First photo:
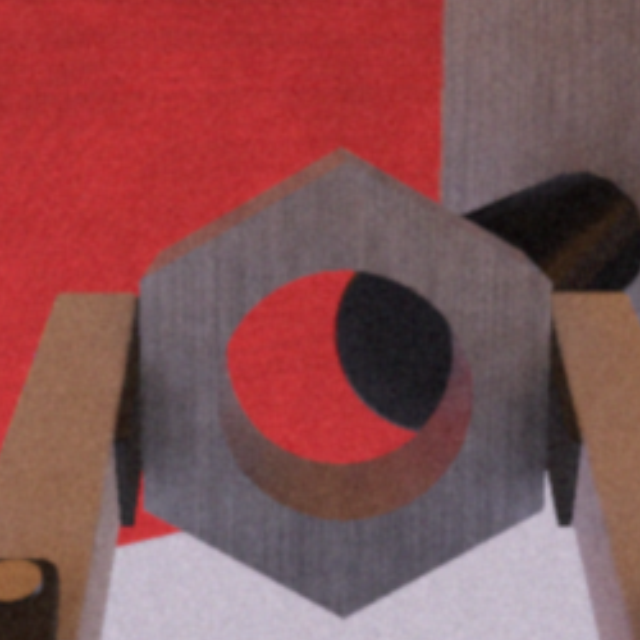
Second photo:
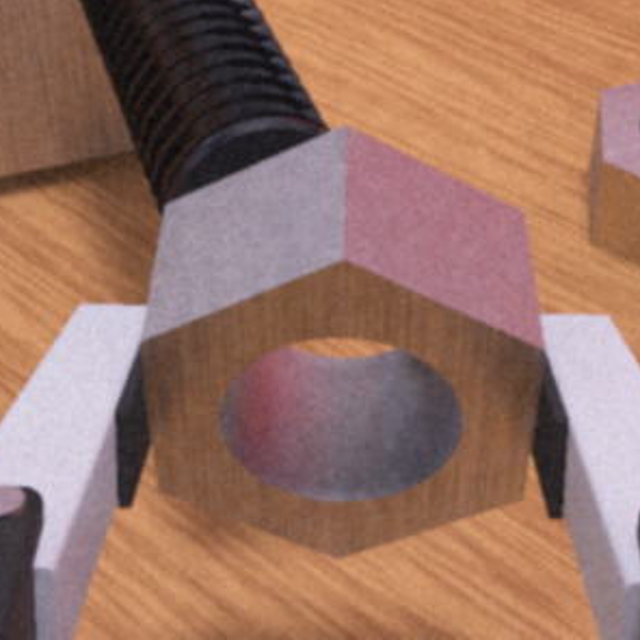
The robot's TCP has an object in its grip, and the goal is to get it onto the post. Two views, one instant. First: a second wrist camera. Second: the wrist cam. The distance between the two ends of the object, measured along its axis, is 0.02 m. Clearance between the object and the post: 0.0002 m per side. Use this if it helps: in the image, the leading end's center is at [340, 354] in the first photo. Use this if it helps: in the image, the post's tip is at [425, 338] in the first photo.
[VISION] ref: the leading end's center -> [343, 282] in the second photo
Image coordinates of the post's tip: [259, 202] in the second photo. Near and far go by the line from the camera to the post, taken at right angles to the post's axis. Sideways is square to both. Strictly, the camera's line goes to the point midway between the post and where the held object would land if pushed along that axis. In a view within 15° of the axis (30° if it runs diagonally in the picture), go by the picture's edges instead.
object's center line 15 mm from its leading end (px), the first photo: [343, 384]
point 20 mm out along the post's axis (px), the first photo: [371, 373]
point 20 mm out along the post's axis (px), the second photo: [313, 315]
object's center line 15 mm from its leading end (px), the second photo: [341, 383]
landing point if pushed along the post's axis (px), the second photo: [300, 199]
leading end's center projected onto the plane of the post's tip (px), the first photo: [383, 329]

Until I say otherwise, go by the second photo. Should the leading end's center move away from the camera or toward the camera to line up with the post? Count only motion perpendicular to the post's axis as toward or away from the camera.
toward

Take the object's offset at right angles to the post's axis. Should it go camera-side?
Yes.

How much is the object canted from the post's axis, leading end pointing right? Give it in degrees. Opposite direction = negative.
19

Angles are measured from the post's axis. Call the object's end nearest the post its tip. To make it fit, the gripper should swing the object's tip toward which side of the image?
Left

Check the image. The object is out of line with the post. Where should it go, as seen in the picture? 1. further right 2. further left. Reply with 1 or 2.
2

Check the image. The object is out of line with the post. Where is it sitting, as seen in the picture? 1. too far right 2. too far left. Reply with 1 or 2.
1
